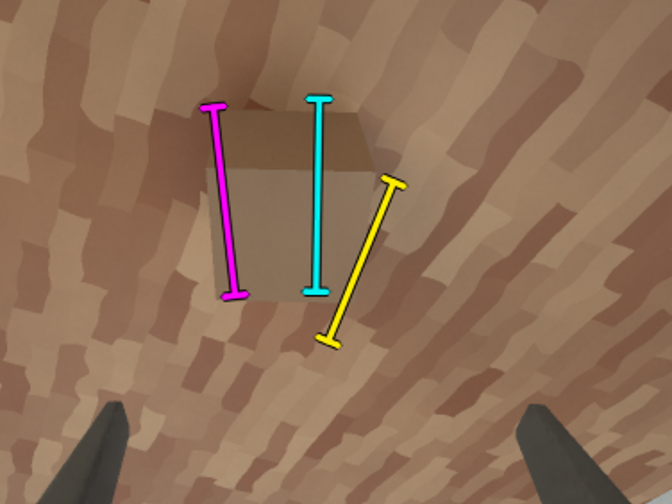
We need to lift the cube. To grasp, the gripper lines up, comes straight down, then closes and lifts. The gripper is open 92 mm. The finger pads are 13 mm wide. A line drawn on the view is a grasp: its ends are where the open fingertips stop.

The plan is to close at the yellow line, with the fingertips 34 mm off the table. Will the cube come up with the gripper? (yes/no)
no
